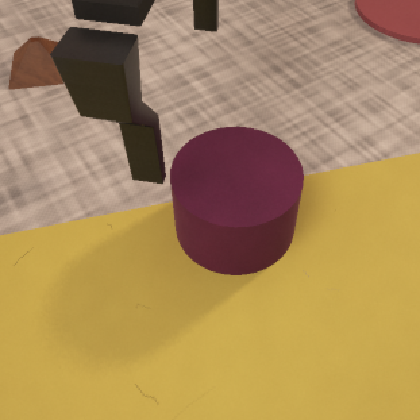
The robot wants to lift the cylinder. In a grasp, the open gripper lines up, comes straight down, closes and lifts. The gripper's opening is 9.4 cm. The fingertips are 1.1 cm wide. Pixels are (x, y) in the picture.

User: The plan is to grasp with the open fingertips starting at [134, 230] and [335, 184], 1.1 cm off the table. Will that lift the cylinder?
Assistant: Yes.
